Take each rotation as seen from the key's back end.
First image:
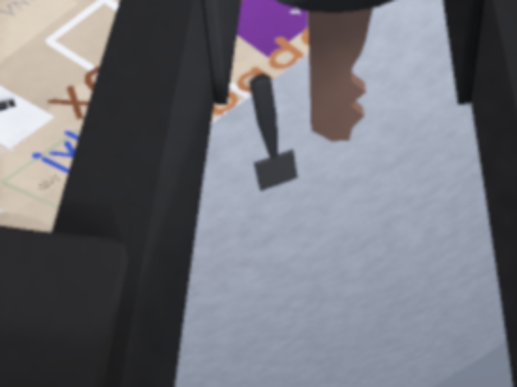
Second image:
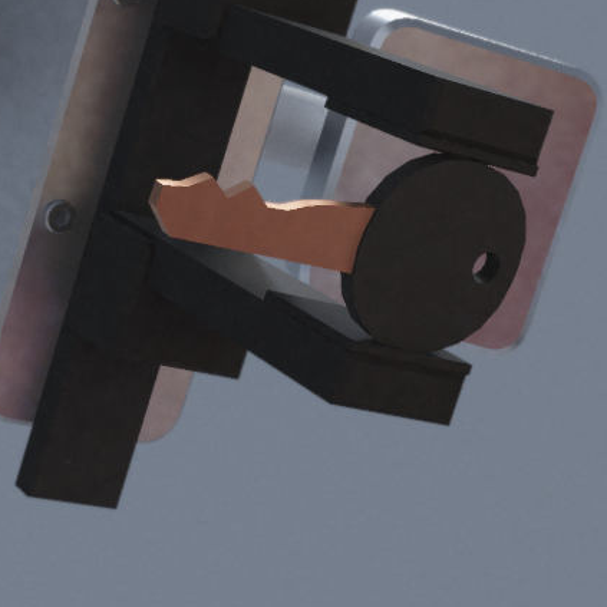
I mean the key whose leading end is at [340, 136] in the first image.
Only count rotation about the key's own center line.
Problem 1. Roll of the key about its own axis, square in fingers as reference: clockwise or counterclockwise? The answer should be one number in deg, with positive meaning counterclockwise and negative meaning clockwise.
5
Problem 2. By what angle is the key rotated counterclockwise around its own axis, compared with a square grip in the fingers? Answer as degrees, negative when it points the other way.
5
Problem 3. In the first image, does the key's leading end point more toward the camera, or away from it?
away
